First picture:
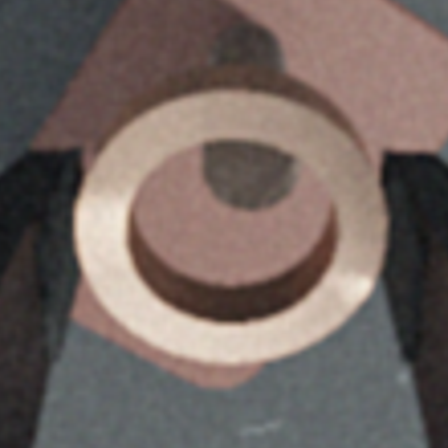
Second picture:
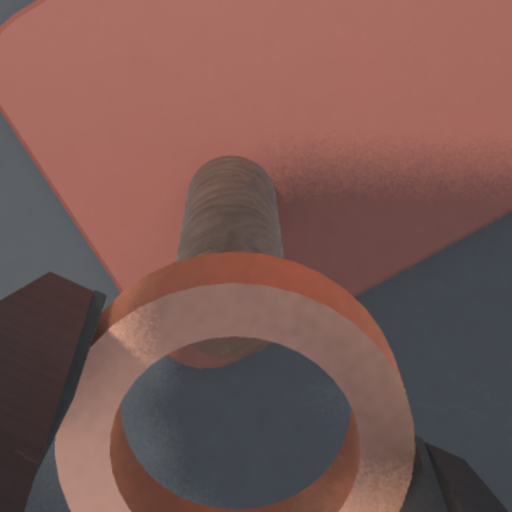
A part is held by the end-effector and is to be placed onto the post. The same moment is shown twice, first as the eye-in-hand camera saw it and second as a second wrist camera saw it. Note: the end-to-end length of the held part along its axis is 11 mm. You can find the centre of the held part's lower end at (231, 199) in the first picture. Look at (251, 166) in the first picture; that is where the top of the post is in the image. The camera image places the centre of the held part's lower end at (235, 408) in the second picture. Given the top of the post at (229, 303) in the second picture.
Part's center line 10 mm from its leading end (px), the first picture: (231, 234)
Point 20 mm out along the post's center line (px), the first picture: (254, 226)
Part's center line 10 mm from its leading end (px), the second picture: (235, 449)
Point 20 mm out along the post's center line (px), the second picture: (228, 364)
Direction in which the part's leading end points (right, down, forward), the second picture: [0.00, -0.30, 0.95]
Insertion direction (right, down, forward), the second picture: [-0.01, -0.30, 0.95]
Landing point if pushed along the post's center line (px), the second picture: (235, 340)
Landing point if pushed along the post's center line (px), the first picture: (231, 140)
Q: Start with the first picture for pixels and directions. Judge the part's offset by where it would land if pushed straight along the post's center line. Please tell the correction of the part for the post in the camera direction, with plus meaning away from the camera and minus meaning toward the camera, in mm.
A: +4.6 mm
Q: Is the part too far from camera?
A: No
